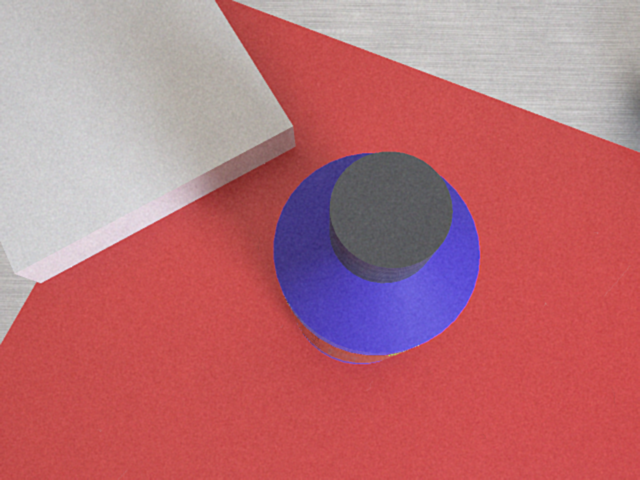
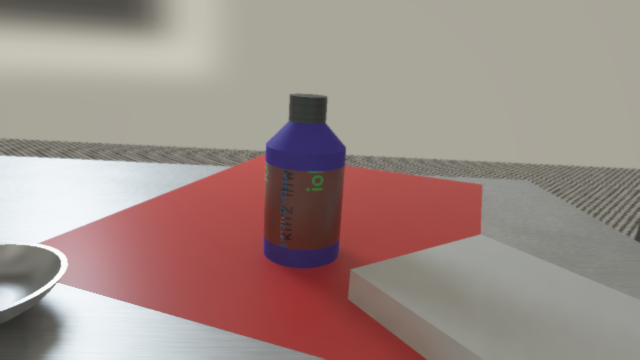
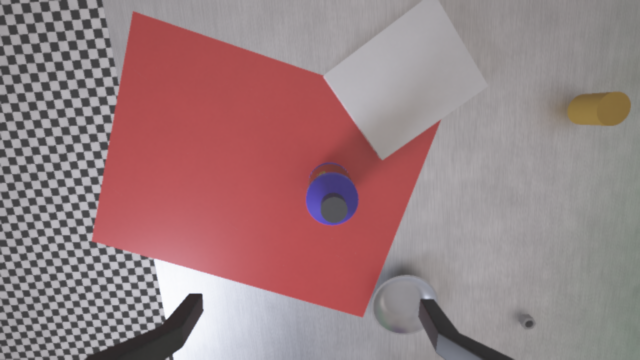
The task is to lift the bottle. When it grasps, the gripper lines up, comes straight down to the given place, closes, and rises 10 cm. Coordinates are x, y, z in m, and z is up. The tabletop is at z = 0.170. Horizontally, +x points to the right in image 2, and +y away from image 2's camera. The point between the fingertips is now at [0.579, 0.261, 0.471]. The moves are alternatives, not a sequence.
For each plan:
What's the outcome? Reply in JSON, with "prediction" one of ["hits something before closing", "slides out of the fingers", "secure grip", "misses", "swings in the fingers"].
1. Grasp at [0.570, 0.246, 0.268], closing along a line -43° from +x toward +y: {"prediction": "secure grip"}
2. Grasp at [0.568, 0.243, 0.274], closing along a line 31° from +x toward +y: {"prediction": "secure grip"}
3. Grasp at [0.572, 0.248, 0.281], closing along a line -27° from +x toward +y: {"prediction": "secure grip"}
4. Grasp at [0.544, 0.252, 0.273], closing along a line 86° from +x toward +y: {"prediction": "misses"}
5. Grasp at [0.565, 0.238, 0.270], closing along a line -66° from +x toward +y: {"prediction": "secure grip"}
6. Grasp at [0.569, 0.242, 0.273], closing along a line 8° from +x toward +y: {"prediction": "secure grip"}
